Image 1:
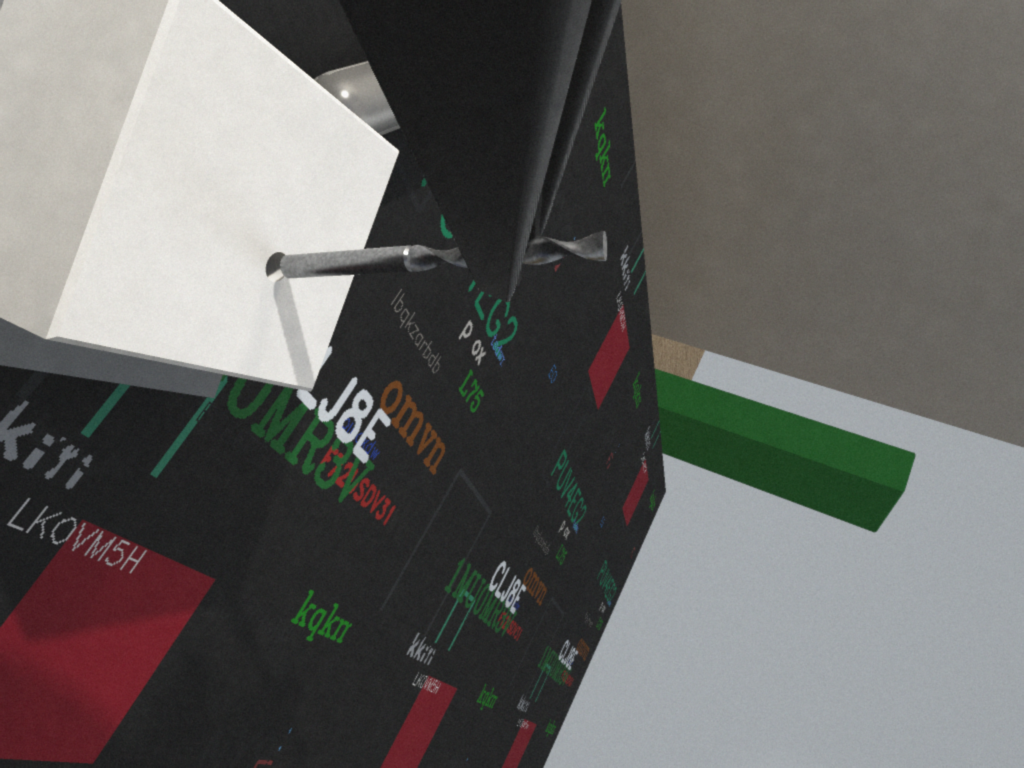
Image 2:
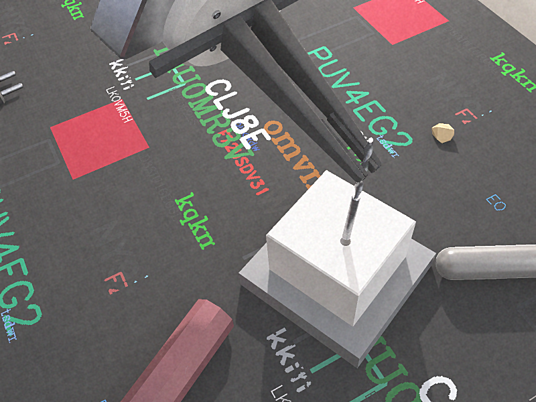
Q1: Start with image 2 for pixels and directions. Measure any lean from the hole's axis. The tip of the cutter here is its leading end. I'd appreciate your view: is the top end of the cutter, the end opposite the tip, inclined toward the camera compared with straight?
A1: No
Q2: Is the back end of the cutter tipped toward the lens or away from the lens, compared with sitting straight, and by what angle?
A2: Away from the lens, 16°
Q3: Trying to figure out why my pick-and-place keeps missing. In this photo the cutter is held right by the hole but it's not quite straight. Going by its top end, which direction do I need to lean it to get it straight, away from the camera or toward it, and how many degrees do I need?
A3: Toward the camera, 16°
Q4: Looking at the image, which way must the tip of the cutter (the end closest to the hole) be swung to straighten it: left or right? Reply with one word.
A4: right
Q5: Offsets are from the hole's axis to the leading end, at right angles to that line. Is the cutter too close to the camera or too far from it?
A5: Too far
